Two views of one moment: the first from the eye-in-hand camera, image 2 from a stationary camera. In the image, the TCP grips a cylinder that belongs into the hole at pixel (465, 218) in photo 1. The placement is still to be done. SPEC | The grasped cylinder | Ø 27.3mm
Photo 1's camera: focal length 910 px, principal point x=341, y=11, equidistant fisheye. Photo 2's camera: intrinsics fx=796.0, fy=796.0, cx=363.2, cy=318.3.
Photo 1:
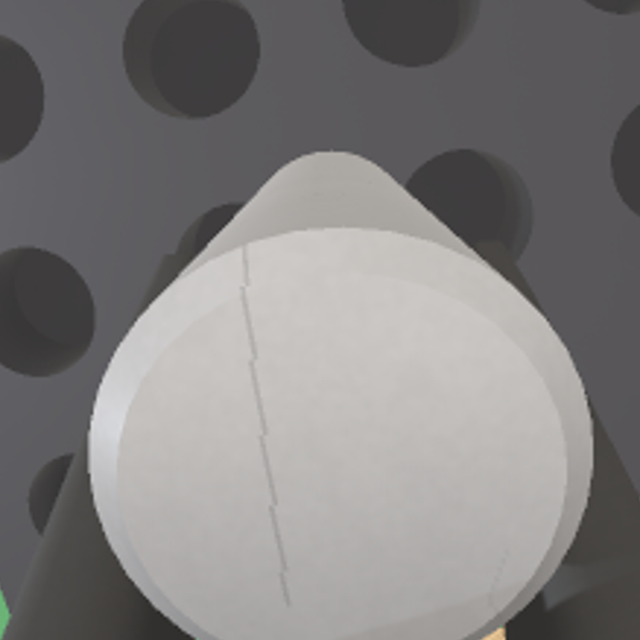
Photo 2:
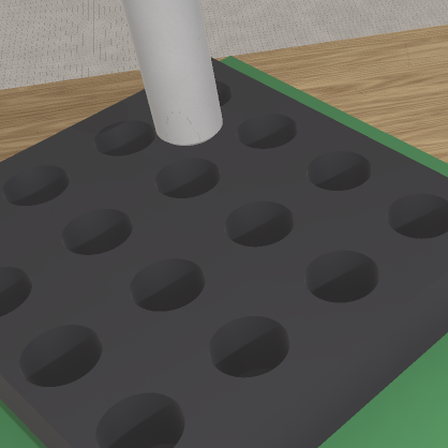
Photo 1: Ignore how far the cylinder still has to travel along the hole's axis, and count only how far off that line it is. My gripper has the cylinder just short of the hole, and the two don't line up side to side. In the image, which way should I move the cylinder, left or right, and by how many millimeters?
Right, 30.2 mm
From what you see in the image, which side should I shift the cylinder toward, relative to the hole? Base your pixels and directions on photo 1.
The right
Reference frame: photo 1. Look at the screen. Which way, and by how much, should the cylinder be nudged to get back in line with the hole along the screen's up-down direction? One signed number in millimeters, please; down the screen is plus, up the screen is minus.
+3.4 mm
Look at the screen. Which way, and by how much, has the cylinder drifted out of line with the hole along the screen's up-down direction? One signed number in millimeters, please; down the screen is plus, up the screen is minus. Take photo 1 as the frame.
-3.4 mm
